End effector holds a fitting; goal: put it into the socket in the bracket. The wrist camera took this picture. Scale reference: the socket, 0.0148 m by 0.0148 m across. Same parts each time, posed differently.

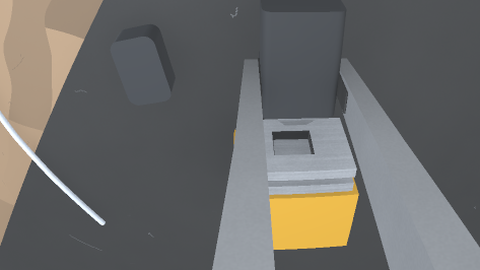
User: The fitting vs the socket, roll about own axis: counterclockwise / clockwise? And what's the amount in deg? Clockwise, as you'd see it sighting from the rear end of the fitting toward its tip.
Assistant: 0°

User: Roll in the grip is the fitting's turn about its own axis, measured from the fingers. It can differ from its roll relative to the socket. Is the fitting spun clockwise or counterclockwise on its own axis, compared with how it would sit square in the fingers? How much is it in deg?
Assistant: 0°

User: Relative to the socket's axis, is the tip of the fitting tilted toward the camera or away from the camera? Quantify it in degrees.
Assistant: 0°

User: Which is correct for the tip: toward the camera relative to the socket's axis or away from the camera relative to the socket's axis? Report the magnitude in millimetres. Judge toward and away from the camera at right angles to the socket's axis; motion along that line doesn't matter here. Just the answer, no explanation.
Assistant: 0.0 mm

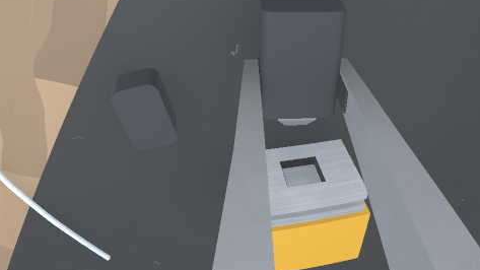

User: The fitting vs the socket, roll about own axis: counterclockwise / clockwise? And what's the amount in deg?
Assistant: Clockwise, 8°

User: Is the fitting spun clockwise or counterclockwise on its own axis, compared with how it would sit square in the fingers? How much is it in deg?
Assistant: 0°

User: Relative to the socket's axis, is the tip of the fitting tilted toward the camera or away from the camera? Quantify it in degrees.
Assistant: Toward, 2°

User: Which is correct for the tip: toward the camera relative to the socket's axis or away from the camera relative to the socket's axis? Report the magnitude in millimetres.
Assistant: Away, 3.8 mm

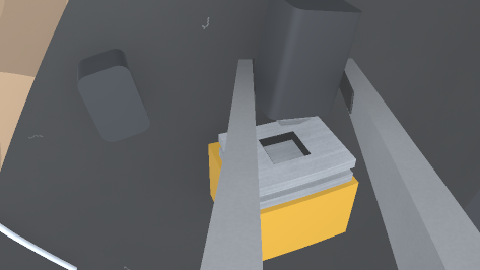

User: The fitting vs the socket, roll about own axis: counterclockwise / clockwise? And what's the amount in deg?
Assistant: Counterclockwise, 1°

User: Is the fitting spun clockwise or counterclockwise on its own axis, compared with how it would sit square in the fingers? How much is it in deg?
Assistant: Counterclockwise, 22°

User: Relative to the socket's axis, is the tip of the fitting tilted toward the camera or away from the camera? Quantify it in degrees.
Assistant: Toward, 6°

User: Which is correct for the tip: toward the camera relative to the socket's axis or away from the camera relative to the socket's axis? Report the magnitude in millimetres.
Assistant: Away, 2.6 mm

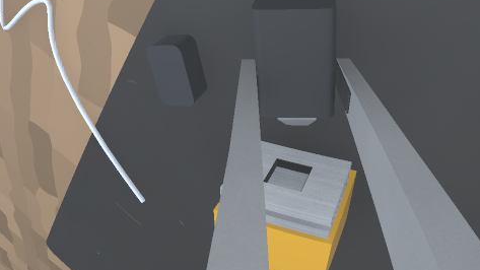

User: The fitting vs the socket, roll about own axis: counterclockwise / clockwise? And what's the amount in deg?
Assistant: Counterclockwise, 14°

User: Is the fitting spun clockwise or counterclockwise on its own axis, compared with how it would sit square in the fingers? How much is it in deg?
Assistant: Clockwise, 10°

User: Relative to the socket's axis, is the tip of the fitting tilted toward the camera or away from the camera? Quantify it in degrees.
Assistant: Toward, 2°

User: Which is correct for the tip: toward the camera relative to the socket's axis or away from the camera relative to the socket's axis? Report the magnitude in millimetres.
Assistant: Away, 6.7 mm
